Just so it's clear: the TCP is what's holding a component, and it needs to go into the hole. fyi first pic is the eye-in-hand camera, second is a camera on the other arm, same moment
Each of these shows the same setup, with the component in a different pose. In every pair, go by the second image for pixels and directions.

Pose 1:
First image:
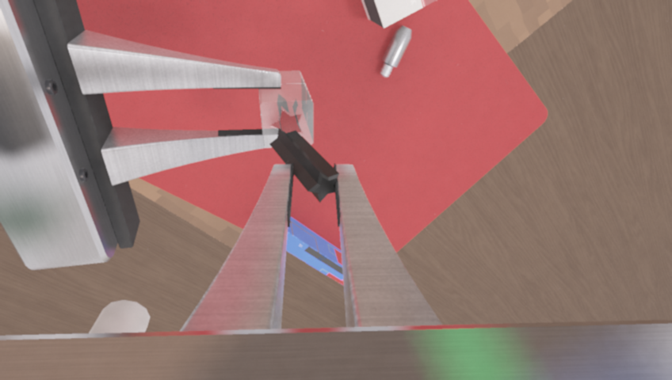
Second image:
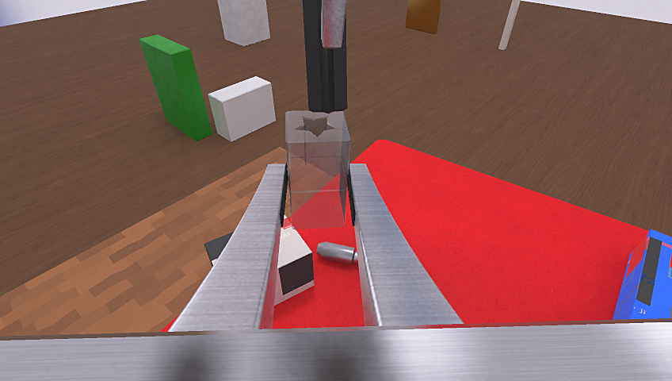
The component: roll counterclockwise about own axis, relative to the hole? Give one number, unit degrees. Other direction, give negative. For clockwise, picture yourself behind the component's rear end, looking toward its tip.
0.0

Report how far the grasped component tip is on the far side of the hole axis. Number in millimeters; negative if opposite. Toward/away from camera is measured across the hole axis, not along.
-2

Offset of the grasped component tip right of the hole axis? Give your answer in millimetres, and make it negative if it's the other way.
4

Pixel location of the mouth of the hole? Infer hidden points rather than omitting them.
(316, 125)

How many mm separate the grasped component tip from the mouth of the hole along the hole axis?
7 mm

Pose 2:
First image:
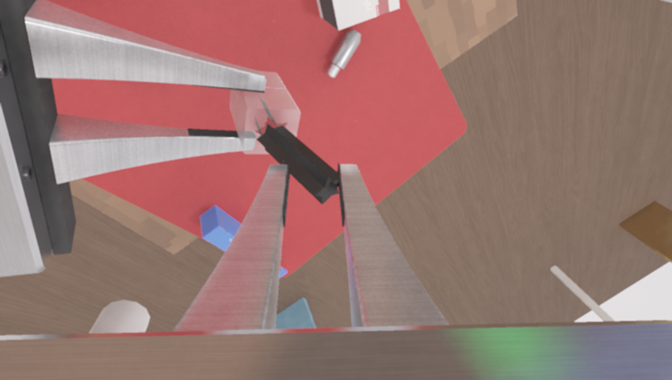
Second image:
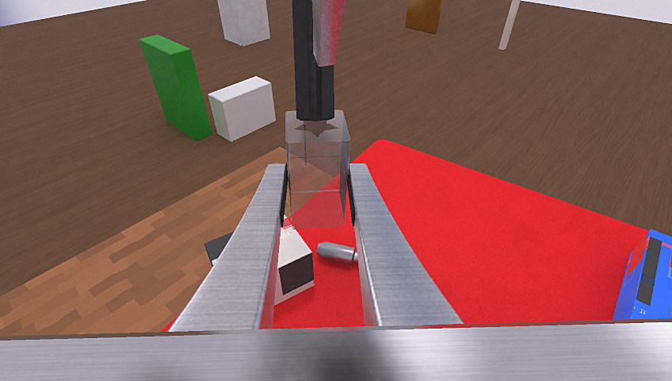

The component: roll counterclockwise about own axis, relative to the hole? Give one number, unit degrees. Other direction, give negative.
2.1

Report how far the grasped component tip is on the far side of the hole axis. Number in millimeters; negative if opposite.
-2

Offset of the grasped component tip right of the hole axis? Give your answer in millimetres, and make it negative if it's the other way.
0

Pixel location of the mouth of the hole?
(316, 125)

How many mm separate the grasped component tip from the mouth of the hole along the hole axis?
3 mm
